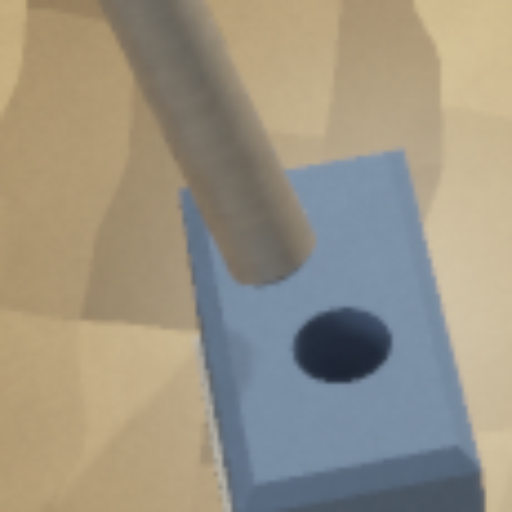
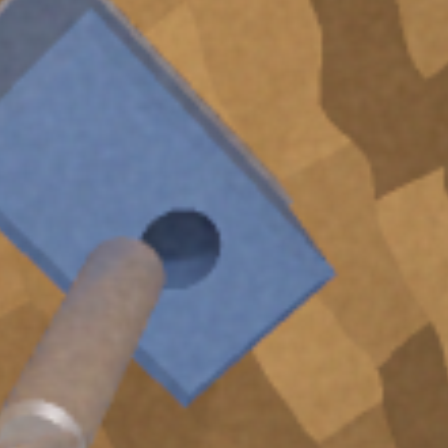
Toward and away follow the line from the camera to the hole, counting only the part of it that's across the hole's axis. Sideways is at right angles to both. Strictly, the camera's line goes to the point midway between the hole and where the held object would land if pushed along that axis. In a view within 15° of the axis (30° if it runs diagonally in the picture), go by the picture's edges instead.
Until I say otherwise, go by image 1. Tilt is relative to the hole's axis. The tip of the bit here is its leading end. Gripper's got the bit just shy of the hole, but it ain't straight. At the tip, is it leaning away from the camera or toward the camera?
Toward

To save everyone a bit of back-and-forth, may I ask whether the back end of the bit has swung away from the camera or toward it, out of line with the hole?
Away

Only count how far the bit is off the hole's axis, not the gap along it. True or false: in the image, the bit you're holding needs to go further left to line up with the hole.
False

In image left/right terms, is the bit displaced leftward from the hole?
Yes

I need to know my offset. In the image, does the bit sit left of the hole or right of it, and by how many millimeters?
Left of it, 5 mm

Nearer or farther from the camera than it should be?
farther

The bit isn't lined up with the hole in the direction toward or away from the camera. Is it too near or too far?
Too far

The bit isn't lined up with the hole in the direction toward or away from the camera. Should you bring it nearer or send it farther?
Nearer

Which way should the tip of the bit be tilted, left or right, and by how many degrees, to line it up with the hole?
Left, 16 degrees

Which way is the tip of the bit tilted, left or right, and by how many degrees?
Right, 16 degrees

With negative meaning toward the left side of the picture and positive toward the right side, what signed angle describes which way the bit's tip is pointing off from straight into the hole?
+16°
